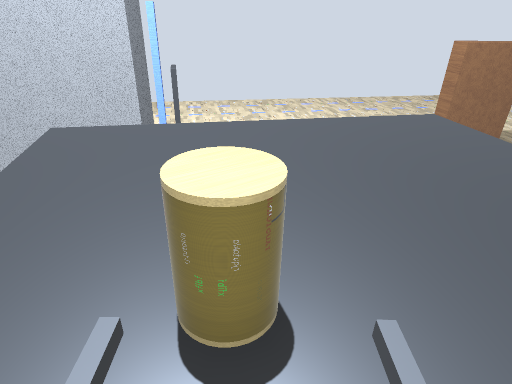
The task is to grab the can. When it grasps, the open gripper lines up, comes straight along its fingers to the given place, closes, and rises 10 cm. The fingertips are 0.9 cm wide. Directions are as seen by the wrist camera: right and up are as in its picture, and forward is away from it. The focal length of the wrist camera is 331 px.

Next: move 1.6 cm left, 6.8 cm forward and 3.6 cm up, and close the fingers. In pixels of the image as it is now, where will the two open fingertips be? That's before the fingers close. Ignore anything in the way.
[140, 218] and [306, 221]

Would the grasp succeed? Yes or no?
Yes

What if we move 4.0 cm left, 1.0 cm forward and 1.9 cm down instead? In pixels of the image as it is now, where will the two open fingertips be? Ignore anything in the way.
[36, 360] and [271, 361]

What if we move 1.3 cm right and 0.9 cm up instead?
[156, 300] and [407, 303]

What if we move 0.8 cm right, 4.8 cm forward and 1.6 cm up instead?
[173, 259] and [357, 261]

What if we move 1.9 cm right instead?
[169, 324] and [421, 327]

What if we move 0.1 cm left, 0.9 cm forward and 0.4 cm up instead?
[128, 306] and [364, 308]

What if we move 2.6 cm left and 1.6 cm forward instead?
[77, 310] and [301, 312]

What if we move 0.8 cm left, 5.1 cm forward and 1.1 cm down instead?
[145, 306] and [326, 308]
